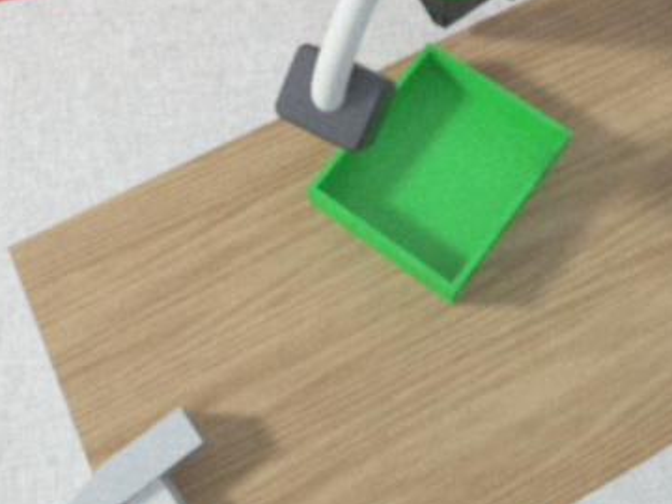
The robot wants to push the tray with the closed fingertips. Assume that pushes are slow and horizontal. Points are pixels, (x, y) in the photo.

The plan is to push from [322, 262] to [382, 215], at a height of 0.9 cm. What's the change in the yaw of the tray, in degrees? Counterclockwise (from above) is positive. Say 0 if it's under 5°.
0
